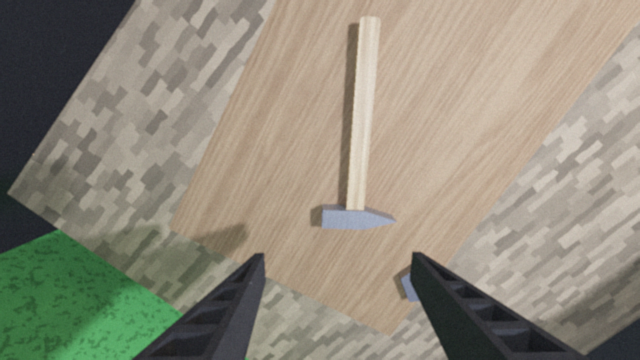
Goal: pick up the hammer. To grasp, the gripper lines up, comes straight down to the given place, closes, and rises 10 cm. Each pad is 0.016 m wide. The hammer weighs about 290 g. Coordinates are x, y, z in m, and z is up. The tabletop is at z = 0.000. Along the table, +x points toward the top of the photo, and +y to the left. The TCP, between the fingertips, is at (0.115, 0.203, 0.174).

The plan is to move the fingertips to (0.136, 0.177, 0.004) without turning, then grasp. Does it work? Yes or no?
Yes

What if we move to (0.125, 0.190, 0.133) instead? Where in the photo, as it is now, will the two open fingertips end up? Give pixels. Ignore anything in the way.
(297, 216) and (408, 215)

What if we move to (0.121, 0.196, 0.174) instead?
(279, 255) and (427, 254)
